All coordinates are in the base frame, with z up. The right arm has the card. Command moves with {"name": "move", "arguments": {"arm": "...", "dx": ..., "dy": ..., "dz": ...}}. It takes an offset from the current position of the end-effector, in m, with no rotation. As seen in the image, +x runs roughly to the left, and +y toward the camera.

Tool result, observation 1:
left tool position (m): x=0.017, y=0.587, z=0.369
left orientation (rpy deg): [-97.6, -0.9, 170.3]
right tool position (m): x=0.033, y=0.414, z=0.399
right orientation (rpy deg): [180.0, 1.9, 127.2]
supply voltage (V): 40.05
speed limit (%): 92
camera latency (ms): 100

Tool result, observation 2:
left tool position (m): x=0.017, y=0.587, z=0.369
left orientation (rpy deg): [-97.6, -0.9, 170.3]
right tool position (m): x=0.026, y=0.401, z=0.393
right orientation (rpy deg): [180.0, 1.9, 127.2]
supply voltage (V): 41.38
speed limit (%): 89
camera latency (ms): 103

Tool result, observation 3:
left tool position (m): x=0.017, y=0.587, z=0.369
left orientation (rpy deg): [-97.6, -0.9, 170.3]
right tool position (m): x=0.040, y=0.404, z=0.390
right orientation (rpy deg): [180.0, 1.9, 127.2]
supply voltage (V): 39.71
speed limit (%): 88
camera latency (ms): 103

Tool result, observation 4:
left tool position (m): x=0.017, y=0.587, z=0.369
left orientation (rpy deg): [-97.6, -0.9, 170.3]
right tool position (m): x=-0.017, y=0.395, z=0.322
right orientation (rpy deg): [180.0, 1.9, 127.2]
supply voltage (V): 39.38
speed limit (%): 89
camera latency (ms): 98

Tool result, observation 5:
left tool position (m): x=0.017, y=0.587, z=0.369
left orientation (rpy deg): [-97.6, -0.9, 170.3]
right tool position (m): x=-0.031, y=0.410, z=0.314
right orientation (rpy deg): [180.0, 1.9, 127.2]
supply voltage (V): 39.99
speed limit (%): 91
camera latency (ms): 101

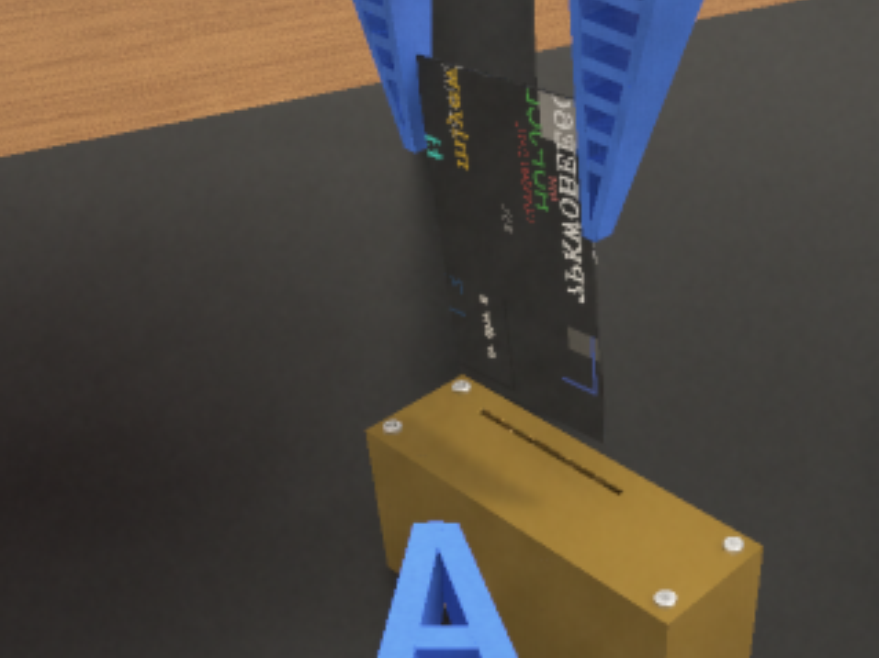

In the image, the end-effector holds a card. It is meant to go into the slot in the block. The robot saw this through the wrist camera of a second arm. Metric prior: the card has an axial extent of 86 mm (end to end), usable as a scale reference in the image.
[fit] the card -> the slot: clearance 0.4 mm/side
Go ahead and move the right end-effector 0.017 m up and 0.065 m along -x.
{"name": "move", "arguments": {"arm": "right", "dx": -0.065, "dy": 0.000, "dz": 0.017}}

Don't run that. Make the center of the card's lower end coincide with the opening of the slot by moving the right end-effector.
{"name": "move", "arguments": {"arm": "right", "dx": -0.005, "dy": -0.006, "dz": -0.020}}

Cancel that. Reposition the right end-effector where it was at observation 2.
{"name": "move", "arguments": {"arm": "right", "dx": 0.057, "dy": -0.009, "dz": 0.079}}
